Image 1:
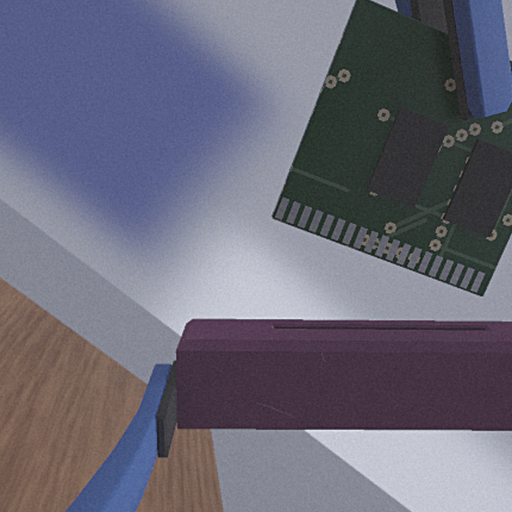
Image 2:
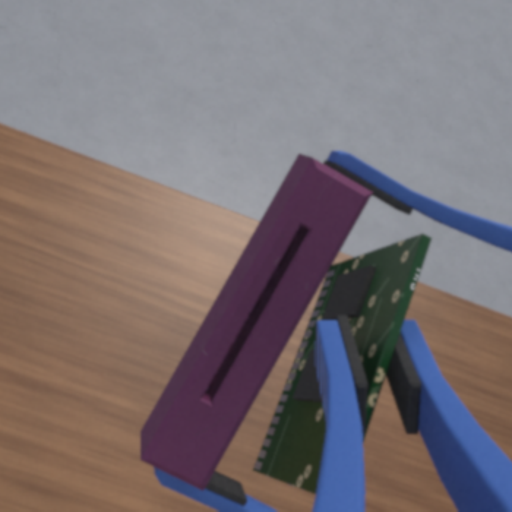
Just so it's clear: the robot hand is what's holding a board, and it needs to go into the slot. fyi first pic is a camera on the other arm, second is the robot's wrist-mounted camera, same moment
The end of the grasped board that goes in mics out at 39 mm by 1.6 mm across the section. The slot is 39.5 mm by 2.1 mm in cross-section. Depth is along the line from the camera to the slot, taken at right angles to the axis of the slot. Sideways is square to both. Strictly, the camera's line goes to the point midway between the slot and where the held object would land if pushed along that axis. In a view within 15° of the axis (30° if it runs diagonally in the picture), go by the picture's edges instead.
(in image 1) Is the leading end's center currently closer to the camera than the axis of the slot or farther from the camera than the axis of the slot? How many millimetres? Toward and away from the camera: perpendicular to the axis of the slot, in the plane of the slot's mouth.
closer, 7.8 mm
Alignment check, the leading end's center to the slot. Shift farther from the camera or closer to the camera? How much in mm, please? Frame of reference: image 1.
farther, 7.8 mm
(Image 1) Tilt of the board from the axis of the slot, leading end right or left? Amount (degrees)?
left, 20 degrees
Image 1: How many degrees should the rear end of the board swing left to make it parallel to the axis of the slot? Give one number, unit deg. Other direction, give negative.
20
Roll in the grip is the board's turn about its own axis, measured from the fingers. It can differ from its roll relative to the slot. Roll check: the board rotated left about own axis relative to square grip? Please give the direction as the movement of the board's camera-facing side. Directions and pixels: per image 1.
yes
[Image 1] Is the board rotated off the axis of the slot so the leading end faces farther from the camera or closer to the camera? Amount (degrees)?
closer, 5 degrees
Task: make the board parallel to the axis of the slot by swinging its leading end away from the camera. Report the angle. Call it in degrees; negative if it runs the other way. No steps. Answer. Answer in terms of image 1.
5
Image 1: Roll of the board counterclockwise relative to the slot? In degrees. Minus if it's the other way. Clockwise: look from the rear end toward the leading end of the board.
3
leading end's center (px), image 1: [378, 258]
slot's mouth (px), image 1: [380, 326]
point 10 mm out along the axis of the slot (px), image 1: [383, 274]
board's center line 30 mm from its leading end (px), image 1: [450, 88]
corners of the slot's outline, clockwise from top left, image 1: [273, 324], [485, 326], [488, 329], [273, 327]
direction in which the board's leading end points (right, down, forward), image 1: [-0.36, 0.92, 0.16]
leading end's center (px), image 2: [296, 365]
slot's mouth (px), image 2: [256, 314]
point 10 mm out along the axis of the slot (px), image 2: [263, 328]
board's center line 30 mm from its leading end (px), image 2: [363, 362]
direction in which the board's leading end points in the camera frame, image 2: [-0.29, 0.25, 0.92]
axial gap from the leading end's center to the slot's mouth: 14.8 mm
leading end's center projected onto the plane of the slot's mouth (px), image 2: [282, 341]
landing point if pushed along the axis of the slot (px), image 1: [374, 340]
